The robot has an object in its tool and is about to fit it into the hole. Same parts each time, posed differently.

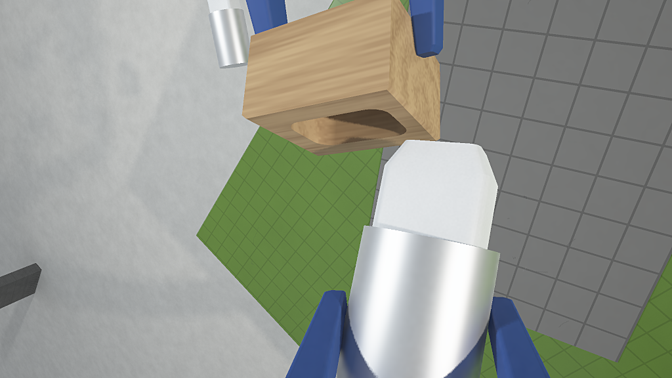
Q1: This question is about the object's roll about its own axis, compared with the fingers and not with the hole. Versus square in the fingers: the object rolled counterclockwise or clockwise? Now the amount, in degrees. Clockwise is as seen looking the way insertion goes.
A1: Counterclockwise, 19°
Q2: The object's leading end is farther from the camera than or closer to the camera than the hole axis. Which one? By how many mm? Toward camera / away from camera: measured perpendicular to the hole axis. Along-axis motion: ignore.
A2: Closer, 5.6 mm
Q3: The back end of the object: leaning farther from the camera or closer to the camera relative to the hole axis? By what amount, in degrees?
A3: Farther, 5°
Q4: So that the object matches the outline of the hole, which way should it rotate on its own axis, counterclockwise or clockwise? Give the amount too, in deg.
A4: Counterclockwise, 2°
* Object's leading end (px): [445, 148]
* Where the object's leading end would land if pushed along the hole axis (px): [445, 122]

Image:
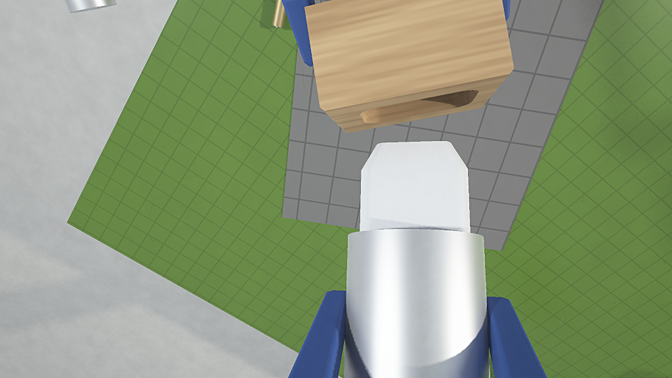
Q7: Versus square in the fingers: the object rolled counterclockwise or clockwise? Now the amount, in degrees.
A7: 0°
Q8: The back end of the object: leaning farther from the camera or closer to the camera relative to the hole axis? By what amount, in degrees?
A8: Closer, 13°
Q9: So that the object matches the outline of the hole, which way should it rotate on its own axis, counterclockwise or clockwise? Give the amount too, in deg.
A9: Counterclockwise, 1°
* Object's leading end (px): [413, 149]
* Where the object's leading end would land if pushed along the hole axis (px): [406, 110]

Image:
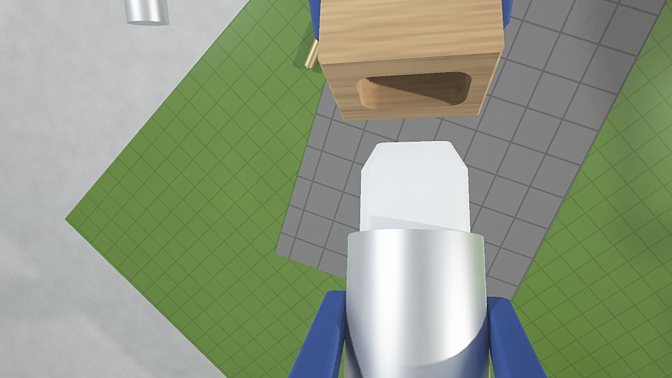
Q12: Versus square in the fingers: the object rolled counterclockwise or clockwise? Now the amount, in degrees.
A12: 0°
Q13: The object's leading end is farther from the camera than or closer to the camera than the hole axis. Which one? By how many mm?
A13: 0.0 mm
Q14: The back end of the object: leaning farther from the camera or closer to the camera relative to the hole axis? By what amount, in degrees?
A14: 0°
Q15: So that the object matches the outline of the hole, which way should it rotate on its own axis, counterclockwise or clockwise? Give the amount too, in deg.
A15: 0°
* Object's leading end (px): [413, 149]
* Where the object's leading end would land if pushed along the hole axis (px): [412, 92]

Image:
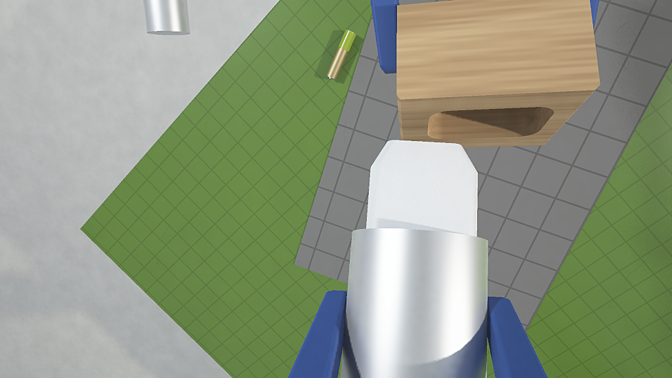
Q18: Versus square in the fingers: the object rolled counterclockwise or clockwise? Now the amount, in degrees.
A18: Clockwise, 6°
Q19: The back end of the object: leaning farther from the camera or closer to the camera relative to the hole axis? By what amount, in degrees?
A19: 0°
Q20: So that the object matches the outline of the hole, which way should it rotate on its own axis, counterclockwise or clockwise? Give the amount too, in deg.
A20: Counterclockwise, 6°
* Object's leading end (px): [422, 149]
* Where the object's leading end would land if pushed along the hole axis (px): [421, 124]

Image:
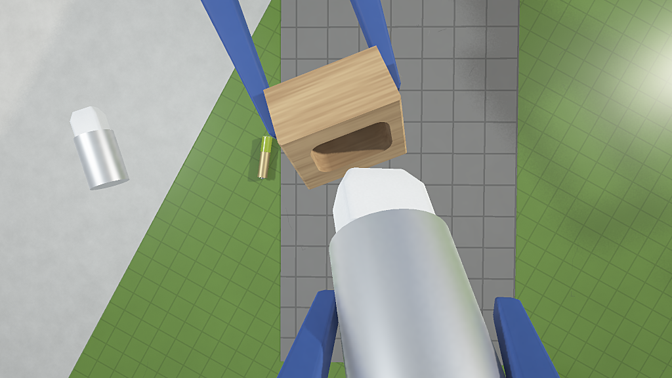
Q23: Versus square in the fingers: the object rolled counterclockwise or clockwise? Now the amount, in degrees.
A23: Clockwise, 18°
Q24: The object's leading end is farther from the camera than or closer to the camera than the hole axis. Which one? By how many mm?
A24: Closer, 14.8 mm
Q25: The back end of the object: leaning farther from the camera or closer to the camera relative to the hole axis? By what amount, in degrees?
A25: Closer, 15°
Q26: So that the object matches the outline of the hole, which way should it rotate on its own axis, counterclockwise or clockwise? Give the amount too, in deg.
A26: Counterclockwise, 25°
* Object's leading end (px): [373, 181]
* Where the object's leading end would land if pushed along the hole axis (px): [352, 127]

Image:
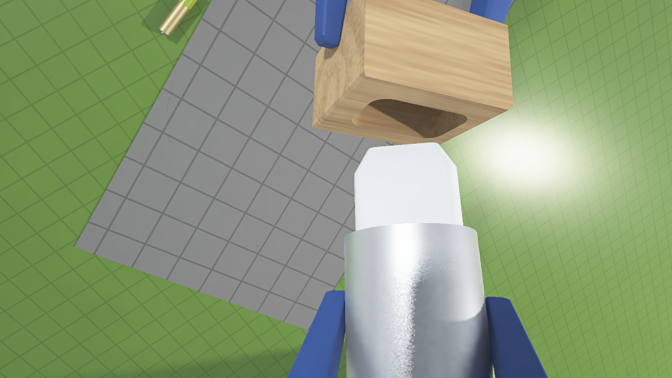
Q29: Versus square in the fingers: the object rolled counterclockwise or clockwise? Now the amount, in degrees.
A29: 0°
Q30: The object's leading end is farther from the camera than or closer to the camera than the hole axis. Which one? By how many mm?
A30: Closer, 1.1 mm
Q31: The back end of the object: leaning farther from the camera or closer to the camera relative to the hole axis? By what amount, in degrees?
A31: Closer, 5°
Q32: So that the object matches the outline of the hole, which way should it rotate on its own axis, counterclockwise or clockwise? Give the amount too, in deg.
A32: Clockwise, 32°
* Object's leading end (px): [403, 153]
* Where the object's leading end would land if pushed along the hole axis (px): [403, 119]
